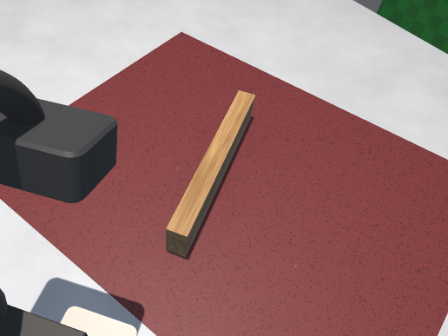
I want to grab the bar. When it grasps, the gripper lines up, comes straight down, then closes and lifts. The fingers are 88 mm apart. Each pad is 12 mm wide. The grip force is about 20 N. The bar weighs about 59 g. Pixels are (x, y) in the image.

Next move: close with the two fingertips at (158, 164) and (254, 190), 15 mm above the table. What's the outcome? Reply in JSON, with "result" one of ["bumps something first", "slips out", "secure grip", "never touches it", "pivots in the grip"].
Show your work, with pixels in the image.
Way in: clear.
The fingers overlap it by 17 mm from their tips.
Width at the pads: 18 mm
Once gripped, the pads press on it head-on.
Weight: about 59 g
Center of mass: (214, 165), 16 mm horizontally from the middle of where it's gripped
The pads can hold that.
Answer: {"result": "secure grip"}
